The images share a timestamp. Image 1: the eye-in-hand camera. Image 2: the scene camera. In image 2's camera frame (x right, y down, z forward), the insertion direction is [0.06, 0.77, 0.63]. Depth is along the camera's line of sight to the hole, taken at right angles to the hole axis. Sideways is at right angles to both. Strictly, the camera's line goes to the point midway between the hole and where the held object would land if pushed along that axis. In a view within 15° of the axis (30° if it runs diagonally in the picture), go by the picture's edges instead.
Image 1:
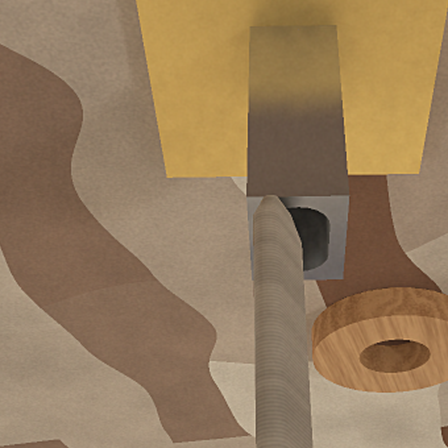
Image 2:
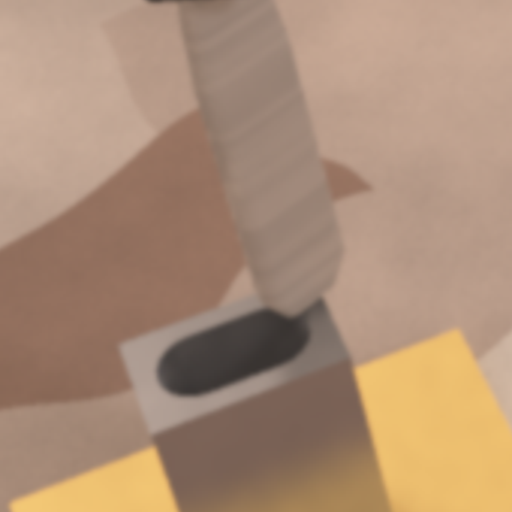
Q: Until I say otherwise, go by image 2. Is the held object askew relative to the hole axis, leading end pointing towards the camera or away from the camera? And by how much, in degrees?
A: Away, 1.2°

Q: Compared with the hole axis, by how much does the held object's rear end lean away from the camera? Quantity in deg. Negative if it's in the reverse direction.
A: -1.2

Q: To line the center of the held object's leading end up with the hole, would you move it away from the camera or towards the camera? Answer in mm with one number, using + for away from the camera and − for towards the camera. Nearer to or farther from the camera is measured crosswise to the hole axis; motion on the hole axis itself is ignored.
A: -3.9

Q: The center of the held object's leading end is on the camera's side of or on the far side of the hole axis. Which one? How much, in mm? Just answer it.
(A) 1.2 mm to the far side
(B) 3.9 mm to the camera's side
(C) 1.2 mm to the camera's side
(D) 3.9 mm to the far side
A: D

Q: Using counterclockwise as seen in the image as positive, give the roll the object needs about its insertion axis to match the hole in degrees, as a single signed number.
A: -22.5

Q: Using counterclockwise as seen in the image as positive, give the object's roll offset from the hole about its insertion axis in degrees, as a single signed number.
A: 22.5

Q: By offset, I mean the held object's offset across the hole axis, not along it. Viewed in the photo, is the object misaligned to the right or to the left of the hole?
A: Right

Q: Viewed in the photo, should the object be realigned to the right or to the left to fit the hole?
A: Left

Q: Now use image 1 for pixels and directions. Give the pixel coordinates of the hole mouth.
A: (297, 240)

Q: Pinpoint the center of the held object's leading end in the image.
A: (277, 208)

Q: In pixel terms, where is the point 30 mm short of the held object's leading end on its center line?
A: (283, 402)

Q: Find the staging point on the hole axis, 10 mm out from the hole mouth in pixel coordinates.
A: (299, 296)

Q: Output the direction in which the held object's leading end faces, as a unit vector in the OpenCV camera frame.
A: [-0.04, -0.76, 0.64]

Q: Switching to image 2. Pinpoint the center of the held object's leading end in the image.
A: (308, 296)

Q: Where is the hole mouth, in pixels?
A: (233, 350)

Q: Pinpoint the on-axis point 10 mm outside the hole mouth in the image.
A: (214, 288)

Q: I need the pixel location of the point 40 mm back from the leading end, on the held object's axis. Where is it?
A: (232, 32)

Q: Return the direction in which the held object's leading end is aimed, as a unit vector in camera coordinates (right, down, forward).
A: [0.06, 0.76, 0.65]

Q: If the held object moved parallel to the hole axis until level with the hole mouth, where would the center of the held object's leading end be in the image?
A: (309, 301)

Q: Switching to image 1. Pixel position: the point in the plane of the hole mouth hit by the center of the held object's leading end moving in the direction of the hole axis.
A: (277, 203)

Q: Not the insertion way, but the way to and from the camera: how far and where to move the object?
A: 9.9 mm farther from the camera
